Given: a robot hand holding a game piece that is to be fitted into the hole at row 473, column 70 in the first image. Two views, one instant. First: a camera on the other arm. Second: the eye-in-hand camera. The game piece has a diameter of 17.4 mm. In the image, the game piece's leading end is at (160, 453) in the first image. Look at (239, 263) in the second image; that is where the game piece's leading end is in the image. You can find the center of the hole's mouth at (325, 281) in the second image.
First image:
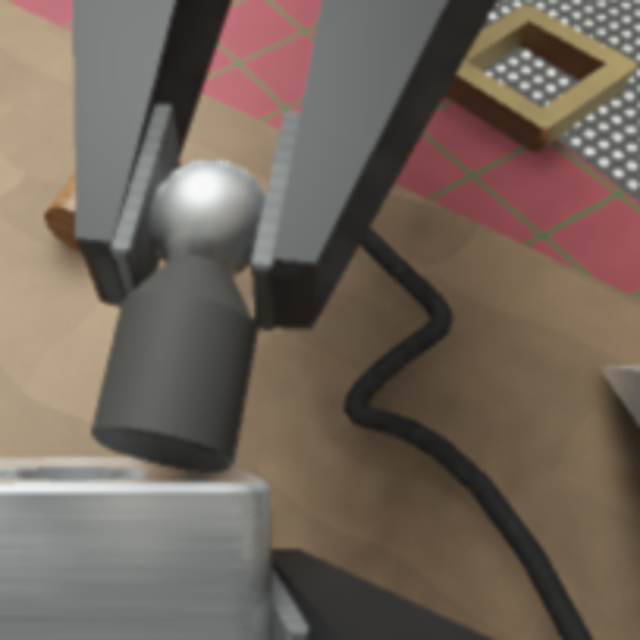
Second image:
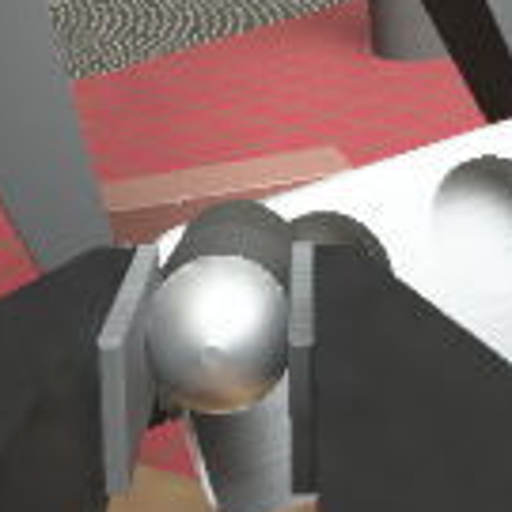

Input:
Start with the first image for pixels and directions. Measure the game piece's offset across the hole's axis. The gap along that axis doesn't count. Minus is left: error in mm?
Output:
11.0 mm

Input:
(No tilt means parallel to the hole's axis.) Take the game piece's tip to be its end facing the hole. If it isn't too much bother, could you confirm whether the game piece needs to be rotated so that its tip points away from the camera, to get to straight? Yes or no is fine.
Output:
Yes

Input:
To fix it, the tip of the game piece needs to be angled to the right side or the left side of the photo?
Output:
It needs to be angled to the right side.

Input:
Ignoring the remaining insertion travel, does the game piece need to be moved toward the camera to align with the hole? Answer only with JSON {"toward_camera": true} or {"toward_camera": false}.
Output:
{"toward_camera": false}

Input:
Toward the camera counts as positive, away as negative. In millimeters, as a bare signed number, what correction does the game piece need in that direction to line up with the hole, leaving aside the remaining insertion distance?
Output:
-5.3

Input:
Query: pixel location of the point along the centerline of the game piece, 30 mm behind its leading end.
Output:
(207, 228)

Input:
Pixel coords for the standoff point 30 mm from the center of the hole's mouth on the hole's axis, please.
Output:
(69, 235)

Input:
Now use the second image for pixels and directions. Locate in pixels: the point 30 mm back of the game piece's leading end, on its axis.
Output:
(220, 330)

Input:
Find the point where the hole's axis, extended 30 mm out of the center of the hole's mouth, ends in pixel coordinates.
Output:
(371, 264)

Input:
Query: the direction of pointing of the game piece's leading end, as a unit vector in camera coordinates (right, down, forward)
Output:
[0.02, 0.04, 1.00]

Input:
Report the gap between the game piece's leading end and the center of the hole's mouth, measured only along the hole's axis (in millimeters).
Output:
2.9 mm

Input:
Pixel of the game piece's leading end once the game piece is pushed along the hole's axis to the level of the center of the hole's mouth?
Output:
(237, 265)

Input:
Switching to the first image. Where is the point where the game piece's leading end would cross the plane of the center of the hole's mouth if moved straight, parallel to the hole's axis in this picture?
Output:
(160, 477)

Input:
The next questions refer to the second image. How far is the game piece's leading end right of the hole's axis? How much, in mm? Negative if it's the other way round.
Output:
-12.0

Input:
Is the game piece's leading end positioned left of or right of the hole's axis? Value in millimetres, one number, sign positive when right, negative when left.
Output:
-12.0
